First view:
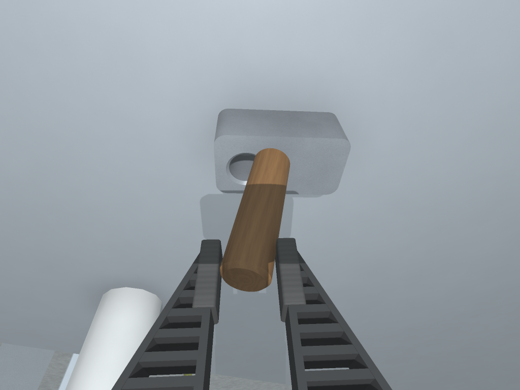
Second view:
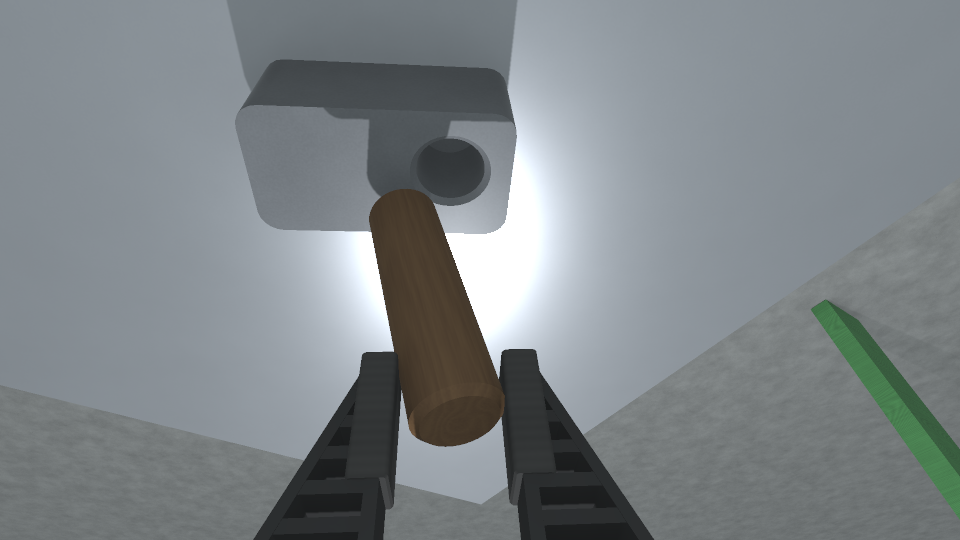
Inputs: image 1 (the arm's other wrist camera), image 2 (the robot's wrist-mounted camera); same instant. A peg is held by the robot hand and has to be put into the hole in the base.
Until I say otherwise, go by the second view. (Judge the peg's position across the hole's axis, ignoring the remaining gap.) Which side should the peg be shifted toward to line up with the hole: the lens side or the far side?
the lens side

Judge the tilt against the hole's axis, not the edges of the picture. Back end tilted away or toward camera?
toward

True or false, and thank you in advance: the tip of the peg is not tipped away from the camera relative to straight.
False

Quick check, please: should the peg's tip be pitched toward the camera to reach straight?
Yes

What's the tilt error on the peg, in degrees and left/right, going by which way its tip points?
12° left

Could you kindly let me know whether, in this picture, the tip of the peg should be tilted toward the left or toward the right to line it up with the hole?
The tip should be tilted toward the right.

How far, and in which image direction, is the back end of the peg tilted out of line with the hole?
12° to the right

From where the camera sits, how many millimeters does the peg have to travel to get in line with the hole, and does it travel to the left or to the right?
15.6 mm, to the right

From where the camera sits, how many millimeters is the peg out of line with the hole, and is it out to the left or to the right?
15.6 mm, to the left
